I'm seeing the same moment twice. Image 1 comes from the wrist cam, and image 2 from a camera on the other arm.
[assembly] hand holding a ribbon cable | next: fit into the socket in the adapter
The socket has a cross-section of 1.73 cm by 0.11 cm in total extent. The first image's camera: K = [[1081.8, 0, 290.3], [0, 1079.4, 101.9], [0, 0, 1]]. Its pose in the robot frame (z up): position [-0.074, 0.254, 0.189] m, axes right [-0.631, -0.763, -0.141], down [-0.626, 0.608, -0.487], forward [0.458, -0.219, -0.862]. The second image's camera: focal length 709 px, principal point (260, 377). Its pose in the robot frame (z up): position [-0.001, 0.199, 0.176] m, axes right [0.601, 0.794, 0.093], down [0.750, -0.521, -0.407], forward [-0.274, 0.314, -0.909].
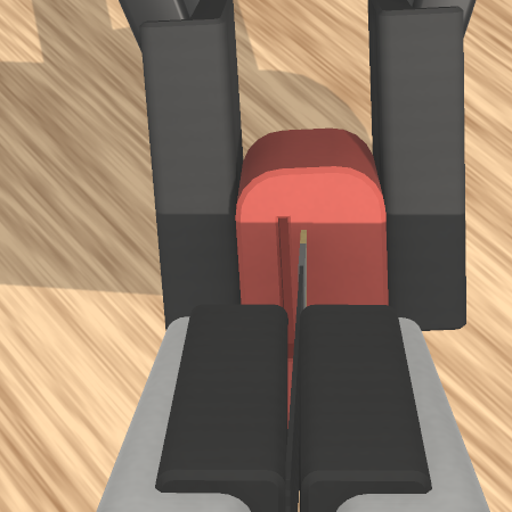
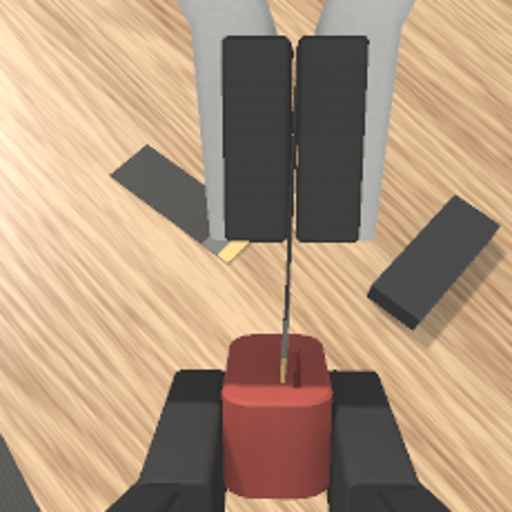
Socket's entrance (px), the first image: (286, 290)
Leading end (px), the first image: (303, 299)
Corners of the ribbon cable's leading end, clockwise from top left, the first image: (300, 230), (306, 230), (306, 366), (300, 366)
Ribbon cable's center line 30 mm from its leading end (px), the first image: (295, 448)
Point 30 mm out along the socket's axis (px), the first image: (284, 435)
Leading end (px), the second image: (284, 364)
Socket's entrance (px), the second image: (295, 367)
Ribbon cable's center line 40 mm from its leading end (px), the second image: (296, 103)
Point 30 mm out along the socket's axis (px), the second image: (298, 177)
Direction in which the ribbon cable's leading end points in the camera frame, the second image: [-0.03, 0.93, 0.37]
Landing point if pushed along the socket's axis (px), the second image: (284, 365)
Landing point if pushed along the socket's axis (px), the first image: (303, 298)

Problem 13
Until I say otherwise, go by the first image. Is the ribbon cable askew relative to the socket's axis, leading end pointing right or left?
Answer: Right

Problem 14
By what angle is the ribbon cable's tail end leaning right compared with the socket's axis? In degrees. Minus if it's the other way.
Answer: -2

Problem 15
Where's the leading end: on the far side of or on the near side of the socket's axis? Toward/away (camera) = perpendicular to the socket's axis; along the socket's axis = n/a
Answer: Far side

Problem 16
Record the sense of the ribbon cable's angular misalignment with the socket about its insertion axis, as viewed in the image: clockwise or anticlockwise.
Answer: clockwise

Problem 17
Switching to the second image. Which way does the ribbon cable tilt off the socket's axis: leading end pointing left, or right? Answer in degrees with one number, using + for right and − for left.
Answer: -2

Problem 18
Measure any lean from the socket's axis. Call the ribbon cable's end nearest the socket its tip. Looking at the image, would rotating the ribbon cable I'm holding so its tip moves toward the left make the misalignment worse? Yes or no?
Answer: Yes
